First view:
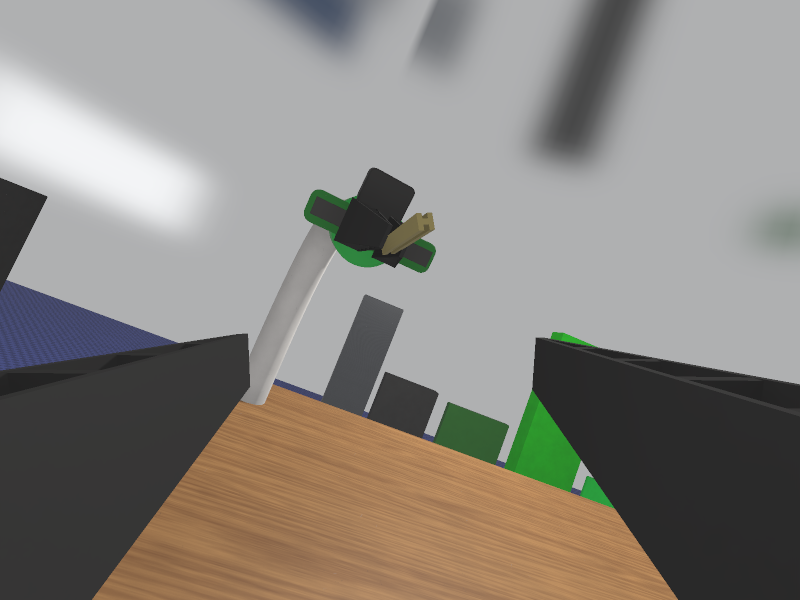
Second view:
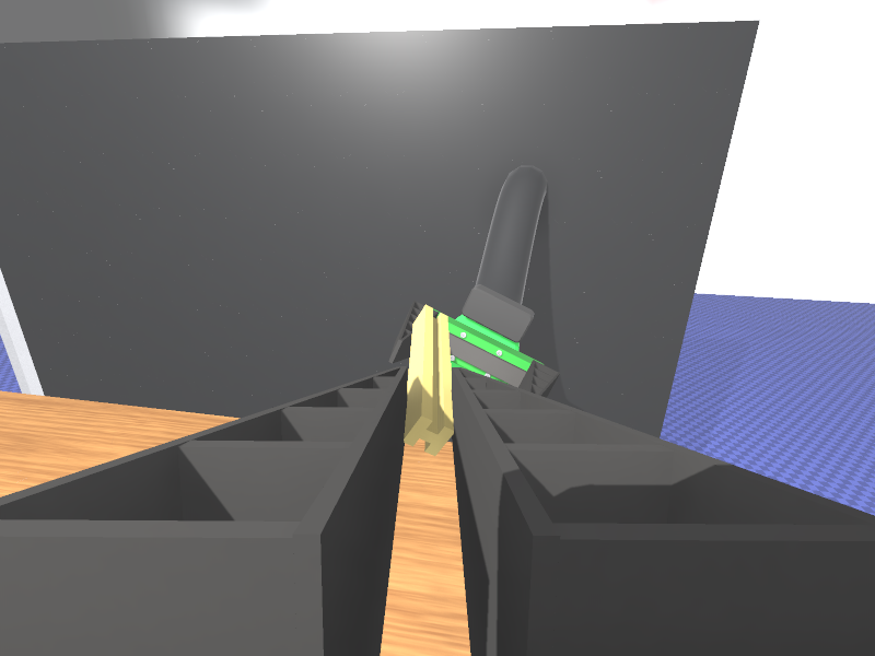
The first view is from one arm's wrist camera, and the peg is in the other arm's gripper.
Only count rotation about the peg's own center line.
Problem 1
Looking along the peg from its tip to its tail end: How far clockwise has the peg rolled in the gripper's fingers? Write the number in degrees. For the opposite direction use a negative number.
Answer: -30
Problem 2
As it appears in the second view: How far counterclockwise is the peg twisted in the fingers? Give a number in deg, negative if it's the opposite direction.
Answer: -30
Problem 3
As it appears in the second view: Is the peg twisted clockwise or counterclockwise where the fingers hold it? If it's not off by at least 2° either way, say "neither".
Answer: Clockwise
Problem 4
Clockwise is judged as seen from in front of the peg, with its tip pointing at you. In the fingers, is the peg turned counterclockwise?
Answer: Yes
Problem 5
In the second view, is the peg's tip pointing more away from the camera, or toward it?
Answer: Away
